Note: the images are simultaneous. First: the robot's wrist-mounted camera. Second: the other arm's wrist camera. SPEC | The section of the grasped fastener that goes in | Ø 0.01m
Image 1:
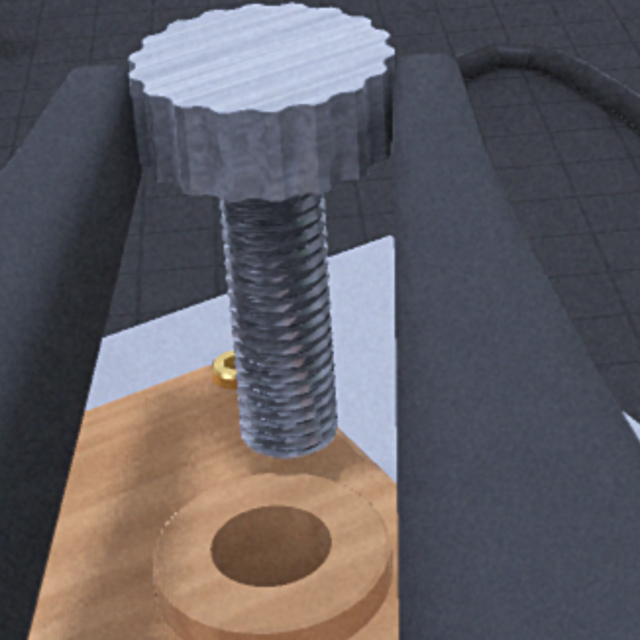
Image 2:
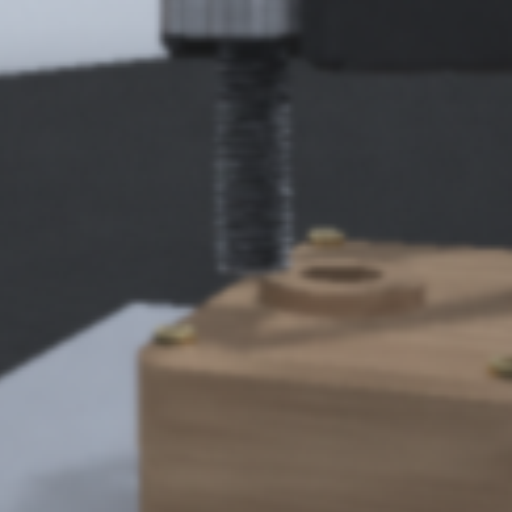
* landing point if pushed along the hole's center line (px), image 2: (253, 285)
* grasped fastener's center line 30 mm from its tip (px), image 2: (252, 48)
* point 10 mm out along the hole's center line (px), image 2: (341, 202)
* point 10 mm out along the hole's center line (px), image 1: (263, 457)
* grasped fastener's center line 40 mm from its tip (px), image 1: (262, 67)
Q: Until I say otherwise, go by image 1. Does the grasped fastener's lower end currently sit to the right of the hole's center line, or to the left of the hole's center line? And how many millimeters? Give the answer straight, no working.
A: right, 2.6 mm
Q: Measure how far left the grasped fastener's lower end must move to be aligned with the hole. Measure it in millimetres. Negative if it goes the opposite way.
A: 2.6
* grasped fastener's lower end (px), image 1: (289, 431)
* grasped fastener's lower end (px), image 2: (253, 269)
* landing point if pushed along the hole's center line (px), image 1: (291, 450)
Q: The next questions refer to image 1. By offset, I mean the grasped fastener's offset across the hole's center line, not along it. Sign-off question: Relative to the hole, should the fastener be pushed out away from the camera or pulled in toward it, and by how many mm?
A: In toward the camera, 13.9 mm
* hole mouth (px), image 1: (271, 545)
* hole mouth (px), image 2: (341, 273)
